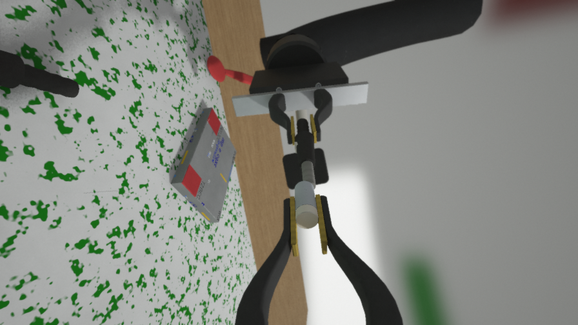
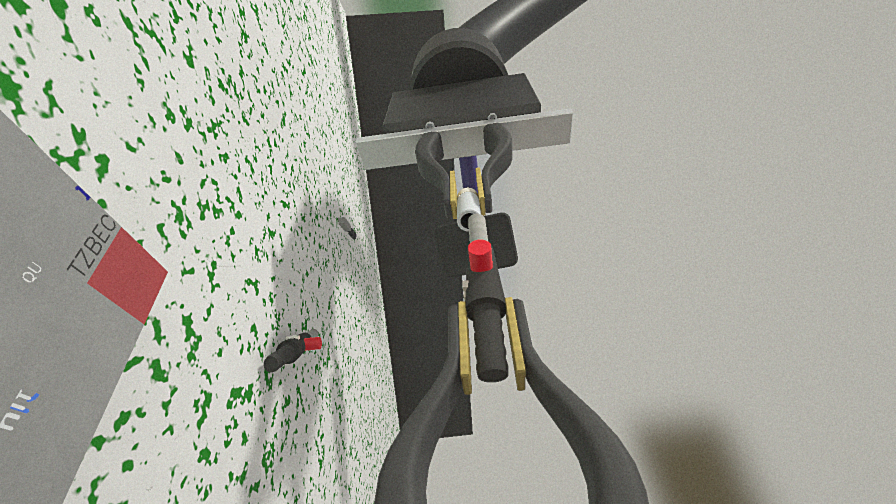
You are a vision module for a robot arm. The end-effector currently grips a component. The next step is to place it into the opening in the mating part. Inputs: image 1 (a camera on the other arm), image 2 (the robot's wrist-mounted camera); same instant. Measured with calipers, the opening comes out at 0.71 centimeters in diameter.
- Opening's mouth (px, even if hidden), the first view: x=304, y=188
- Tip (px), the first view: x=309, y=187
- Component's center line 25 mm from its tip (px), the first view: x=306, y=157
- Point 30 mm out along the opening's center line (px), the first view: x=301, y=161
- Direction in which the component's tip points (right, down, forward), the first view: [0.01, 0.65, -0.76]
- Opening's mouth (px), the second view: x=469, y=221
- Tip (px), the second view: x=476, y=220
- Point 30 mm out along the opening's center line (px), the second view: x=471, y=261
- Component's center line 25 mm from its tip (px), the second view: x=481, y=265
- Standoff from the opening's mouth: 3.5 mm
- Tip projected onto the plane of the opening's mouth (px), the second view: x=476, y=216
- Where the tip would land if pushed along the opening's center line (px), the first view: x=310, y=190
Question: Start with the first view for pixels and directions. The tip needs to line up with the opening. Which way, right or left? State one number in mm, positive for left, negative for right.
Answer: 3.0
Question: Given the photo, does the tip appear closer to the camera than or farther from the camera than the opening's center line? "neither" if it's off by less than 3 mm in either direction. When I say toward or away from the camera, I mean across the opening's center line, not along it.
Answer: neither
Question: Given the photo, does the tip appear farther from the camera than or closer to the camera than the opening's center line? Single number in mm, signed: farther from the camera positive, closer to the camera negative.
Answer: 1.9
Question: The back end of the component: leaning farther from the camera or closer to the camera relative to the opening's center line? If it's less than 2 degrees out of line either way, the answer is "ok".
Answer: Closer
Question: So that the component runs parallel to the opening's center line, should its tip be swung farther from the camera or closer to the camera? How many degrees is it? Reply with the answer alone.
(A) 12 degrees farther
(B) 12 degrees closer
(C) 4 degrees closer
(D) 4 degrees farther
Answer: B
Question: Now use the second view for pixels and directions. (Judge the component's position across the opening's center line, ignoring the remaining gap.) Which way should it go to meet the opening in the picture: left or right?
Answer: Left
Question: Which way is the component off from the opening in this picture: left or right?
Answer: right
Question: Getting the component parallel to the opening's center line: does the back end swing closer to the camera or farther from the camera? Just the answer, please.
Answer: Closer
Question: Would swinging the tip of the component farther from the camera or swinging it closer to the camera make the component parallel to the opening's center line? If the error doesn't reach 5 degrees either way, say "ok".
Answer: Farther
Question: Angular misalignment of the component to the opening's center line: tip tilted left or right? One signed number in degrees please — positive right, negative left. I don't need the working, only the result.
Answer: 0
